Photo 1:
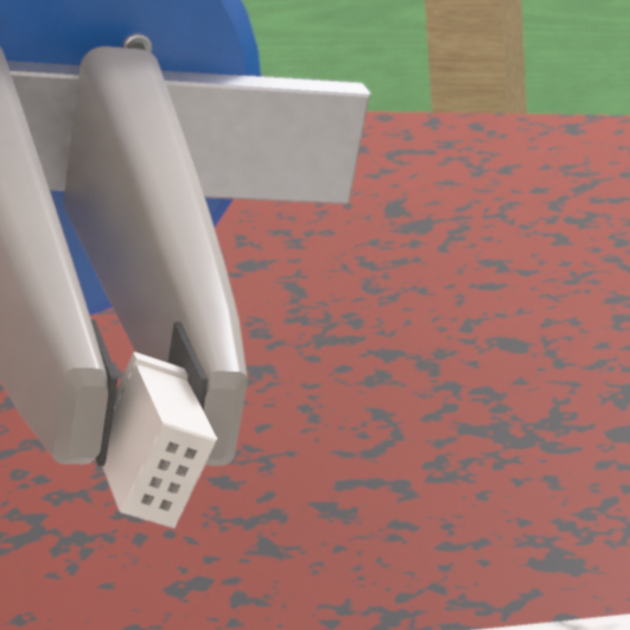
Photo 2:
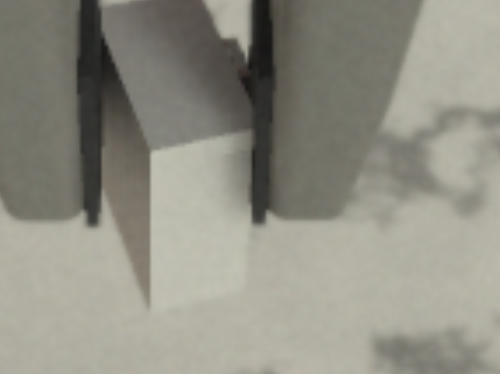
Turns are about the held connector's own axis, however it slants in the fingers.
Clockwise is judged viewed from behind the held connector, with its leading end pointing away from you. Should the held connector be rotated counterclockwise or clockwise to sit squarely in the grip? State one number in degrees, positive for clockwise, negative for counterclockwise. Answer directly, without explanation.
17
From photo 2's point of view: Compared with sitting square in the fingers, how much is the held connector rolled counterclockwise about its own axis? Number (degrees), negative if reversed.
17
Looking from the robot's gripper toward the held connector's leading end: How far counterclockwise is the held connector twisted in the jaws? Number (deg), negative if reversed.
17
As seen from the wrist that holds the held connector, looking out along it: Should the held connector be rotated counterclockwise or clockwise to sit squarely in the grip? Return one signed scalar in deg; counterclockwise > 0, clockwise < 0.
-17
